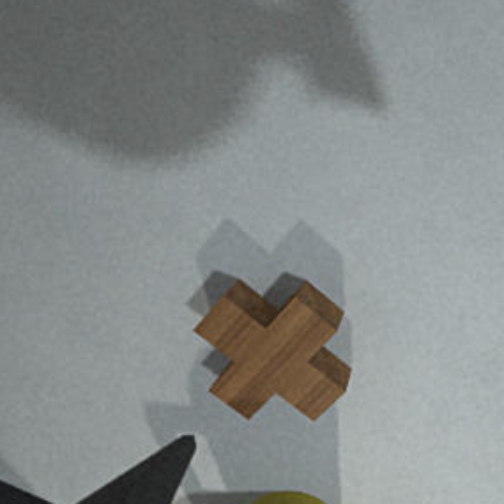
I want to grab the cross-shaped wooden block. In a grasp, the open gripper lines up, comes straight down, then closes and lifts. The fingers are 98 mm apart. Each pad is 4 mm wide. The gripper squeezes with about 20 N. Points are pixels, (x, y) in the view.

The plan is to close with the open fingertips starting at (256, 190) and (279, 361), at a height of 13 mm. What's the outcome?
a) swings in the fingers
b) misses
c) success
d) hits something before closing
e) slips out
d
